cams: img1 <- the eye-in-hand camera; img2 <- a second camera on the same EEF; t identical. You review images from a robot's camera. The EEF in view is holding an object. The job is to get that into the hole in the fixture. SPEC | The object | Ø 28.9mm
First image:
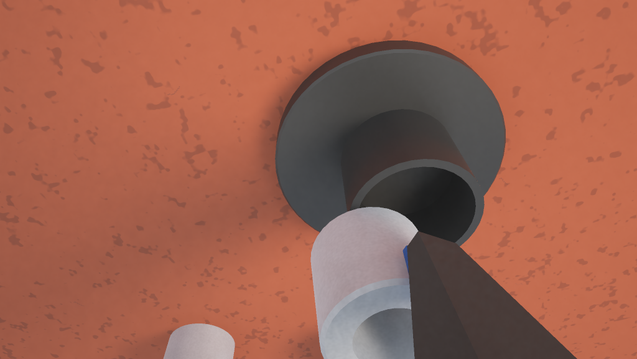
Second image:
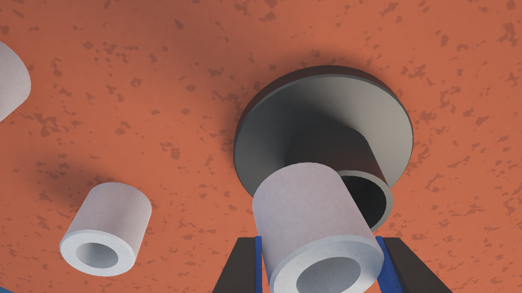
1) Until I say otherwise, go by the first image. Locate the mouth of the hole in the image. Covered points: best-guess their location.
[415, 216]
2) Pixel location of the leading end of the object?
[366, 256]
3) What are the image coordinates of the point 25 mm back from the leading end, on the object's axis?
[390, 330]
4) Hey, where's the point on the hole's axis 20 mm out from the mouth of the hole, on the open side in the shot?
[437, 278]
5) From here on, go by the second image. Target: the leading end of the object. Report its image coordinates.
[298, 200]
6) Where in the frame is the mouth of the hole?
[340, 209]
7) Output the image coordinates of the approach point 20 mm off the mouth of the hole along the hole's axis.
[355, 262]
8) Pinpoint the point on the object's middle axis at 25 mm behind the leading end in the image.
[325, 269]
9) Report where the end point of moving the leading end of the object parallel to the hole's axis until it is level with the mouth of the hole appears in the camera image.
[297, 194]
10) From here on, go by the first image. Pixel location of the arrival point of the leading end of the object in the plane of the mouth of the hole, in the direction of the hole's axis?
[365, 249]
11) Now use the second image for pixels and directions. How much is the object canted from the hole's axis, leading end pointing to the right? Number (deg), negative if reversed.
-9.2
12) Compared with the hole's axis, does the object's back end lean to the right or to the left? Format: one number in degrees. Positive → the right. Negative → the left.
9.2
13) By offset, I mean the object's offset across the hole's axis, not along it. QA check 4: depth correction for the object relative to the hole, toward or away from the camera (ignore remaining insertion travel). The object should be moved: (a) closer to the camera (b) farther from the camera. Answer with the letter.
b
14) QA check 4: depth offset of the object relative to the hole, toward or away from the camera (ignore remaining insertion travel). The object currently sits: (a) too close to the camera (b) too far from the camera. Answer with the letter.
a
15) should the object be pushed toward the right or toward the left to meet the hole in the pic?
toward the right
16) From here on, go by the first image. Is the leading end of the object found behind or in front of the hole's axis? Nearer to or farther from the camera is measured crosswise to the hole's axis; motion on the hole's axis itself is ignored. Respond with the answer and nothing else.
Behind
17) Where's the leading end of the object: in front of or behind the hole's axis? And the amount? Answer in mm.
Behind, 7 mm
